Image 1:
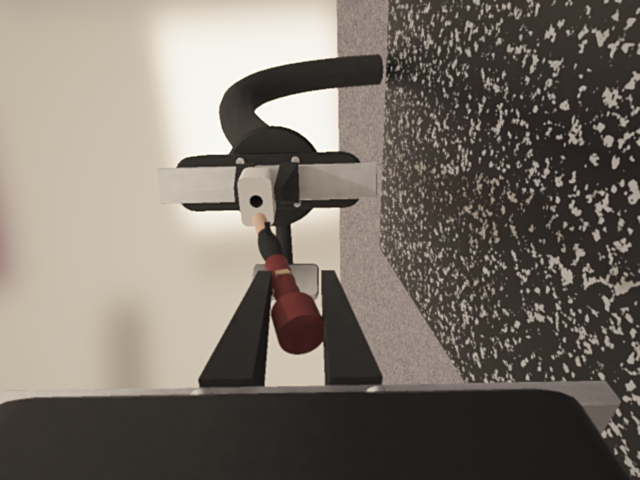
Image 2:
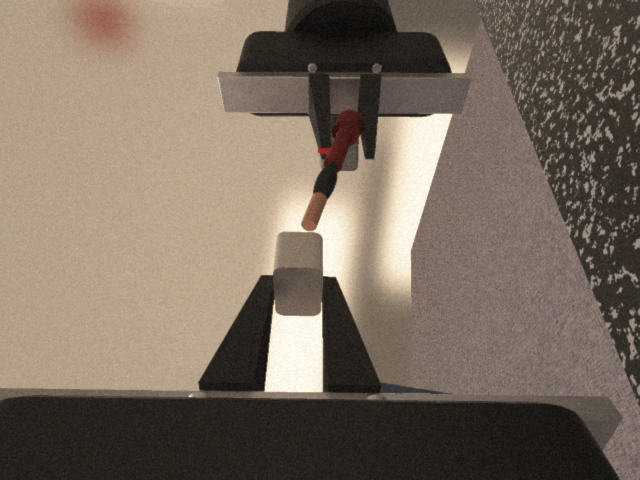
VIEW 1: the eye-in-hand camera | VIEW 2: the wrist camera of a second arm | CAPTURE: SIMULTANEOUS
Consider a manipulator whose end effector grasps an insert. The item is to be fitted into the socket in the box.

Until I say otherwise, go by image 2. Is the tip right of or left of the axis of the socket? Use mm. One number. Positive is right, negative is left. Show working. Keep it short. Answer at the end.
Tip at (308, 225), socket at (300, 258)
Gap along the axis ≈ 14.5 mm
Pushed straight in, it lands at (307, 253)
Its miss has a component of 7.5 px right
Scale that way ≈ 2.88 px/mm
Offset = 7.5 / 2.88 = 2.6 mm
So: 2.6
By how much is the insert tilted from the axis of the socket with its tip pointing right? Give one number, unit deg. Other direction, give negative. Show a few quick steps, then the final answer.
Tip at (308, 225)
50 mm back along its center line: (337, 153)
If it were straight, that would be at (310, 153)
The difference has a component of 26.7 px right
At about 2.19 px/mm, that's 26.7 / 2.19 = 12.2 mm
Its tail end leans asin(12.2 / 50) = 14° that way, so its tip points left
So: -14
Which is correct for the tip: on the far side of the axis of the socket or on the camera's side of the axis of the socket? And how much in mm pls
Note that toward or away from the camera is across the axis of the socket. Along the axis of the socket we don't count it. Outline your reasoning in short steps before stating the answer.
Image 2: tip at (308, 225), socket at (300, 258)
Image 1: tip at (259, 218), socket at (256, 201)
Let g be the gap along the axis, d the offset away from image 2's camera, and s the offset to the right in image 2
s ≈ 2.6 mm
In image 2 it looks 12.3 mm out along the axis: 0.72 g - 0.69 d + 0.01 s = 12.3
In image 1 it looks 6.9 mm out along the axis: 0.37 g - 0.86 d - 0.34 s = 6.9
Solving: g = 14.2 mm, d = -2.9 mm
So: 2.9 mm to the camera's side
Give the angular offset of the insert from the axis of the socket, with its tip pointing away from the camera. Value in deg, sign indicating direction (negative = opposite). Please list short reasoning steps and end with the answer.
Tip at (308, 225)
50 mm back along its center line: (337, 153)
If it were straight, that would be at (310, 153)
The difference has a component of 2.9 px towards the camera
At about 1.91 px/mm, that's 2.9 / 1.91 = 1.5 mm
Its tail end leans asin(1.5 / 50) = 2° that way, so its tip points away from the camera
So: 2
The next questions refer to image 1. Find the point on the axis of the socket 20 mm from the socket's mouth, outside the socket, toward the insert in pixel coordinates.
(251, 218)
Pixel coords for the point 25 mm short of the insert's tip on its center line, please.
(268, 244)
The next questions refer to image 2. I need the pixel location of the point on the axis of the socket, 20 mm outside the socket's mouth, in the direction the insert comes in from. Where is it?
(301, 221)
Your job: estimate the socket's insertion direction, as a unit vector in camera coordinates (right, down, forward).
[0.00, 0.69, -0.73]
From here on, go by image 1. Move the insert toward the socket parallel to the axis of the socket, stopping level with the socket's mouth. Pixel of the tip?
(262, 206)
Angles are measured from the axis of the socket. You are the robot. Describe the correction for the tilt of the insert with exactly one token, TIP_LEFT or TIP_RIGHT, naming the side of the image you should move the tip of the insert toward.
TIP_RIGHT
